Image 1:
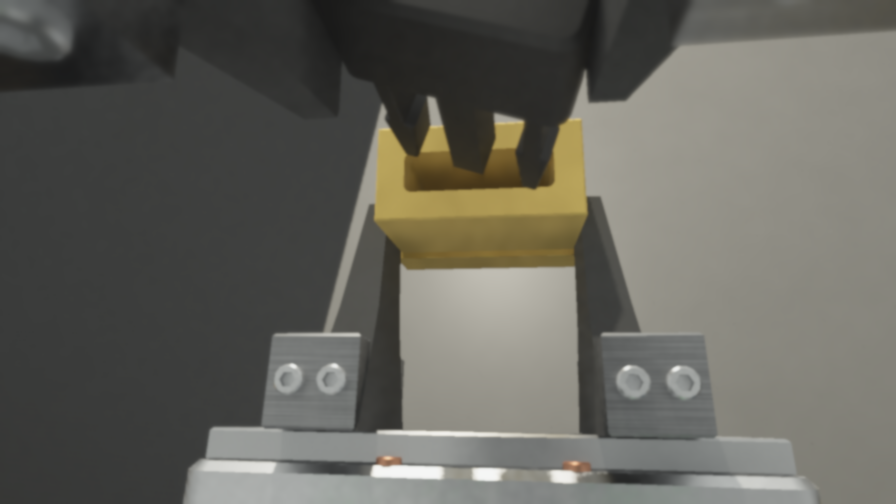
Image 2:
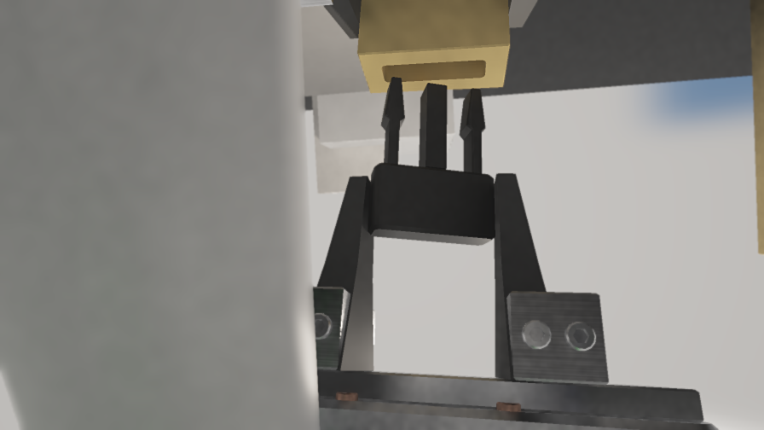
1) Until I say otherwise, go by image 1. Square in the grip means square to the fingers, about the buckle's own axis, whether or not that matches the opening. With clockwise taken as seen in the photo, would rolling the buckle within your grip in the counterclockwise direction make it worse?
No

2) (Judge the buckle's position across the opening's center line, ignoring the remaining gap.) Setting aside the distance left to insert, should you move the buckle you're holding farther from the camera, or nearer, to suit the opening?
Nearer

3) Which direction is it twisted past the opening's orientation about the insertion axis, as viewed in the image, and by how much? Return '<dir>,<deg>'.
clockwise,19

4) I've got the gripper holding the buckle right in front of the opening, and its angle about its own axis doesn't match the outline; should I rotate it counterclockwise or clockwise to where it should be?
Rotate it 19° counterclockwise.
